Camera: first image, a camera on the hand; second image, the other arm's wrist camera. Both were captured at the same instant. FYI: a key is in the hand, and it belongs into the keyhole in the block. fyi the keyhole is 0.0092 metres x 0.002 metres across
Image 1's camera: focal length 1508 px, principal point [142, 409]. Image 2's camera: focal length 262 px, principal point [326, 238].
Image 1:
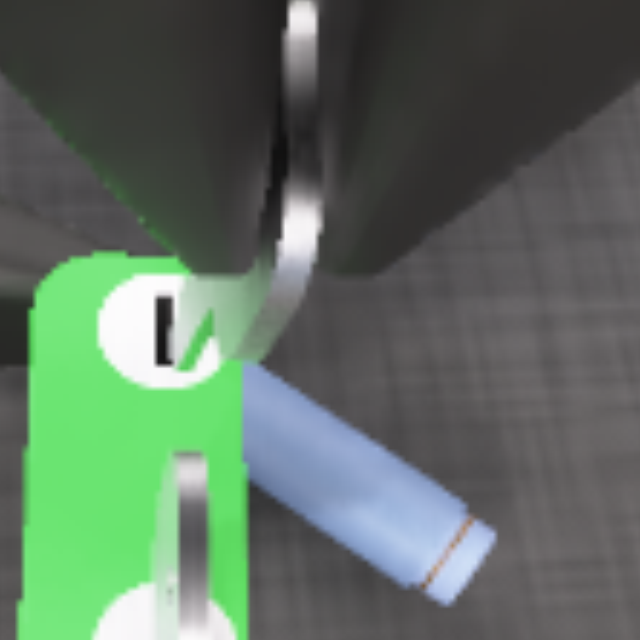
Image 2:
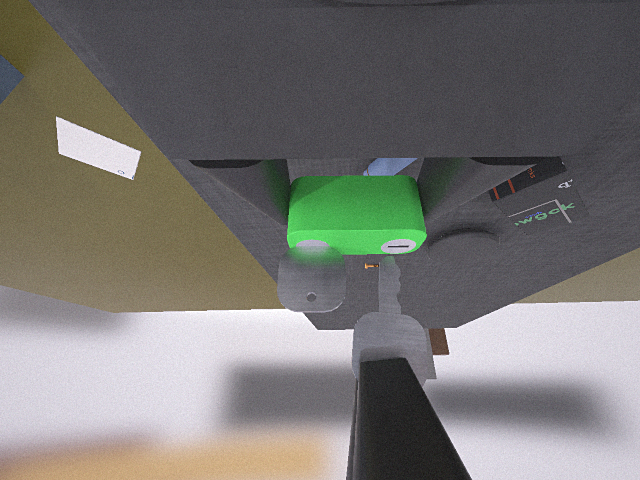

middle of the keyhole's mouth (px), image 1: [164, 330]
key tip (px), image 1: [178, 343]
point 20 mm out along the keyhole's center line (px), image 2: [404, 291]
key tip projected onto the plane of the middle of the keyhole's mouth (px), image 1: [174, 360]
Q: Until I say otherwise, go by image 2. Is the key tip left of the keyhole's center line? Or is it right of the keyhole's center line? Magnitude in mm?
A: left, 4.0 mm
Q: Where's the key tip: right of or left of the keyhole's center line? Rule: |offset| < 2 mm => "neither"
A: left
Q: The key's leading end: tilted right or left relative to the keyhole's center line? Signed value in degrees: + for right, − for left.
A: 7
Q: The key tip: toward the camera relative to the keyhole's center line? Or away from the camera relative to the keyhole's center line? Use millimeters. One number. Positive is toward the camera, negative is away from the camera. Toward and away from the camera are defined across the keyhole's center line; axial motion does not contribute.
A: -0.1
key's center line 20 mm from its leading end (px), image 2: [389, 303]
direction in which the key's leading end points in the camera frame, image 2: [0.10, -0.93, 0.36]
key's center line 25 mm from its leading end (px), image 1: [227, 247]
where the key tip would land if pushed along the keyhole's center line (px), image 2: [389, 247]
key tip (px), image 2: [390, 256]
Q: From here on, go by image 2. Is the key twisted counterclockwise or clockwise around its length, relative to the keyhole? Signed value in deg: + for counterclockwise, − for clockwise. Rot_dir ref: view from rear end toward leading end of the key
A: 0
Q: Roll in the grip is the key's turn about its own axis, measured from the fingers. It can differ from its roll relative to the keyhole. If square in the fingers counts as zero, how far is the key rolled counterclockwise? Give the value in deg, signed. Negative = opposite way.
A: -1
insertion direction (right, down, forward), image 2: [0.00, -0.89, 0.45]
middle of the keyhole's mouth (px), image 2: [398, 246]
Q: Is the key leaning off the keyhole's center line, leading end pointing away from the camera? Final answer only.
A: no
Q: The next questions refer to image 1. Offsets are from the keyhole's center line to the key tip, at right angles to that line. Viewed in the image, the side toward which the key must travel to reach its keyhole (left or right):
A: Left
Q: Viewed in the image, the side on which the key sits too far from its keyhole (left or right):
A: Right
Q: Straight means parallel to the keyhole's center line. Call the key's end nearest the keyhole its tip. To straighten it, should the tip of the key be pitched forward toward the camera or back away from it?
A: The tip should be pitched forward toward the camera.
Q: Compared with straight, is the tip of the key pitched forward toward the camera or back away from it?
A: The tip is pitched back away from the camera.
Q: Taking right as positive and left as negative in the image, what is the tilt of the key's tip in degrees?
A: -6°
